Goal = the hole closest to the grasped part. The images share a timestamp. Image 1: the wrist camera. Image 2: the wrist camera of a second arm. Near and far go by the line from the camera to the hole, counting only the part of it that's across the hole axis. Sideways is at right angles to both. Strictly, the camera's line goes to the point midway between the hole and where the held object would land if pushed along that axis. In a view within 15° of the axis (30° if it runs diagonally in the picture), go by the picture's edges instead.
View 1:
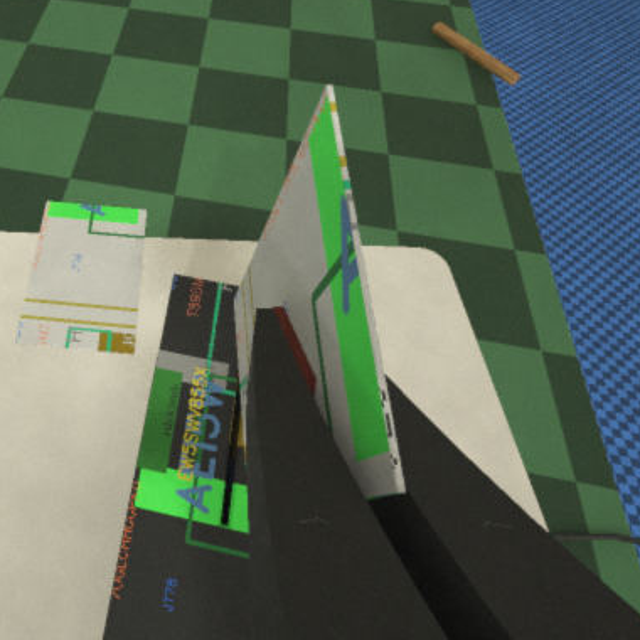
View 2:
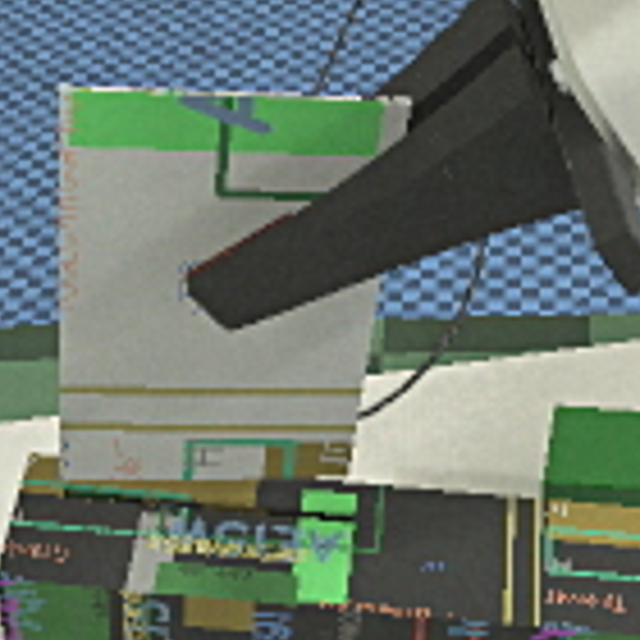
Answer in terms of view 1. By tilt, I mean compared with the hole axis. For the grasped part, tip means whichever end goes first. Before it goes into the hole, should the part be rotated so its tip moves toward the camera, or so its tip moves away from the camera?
It should be rotated so its tip moves toward the camera.

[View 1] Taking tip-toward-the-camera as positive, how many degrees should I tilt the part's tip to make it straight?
3.6 degrees

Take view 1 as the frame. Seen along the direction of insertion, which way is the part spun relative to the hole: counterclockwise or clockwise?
It's spun counterclockwise.

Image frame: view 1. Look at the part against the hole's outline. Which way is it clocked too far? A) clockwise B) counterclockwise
B

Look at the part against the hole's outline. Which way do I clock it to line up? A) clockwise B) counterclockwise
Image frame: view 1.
A
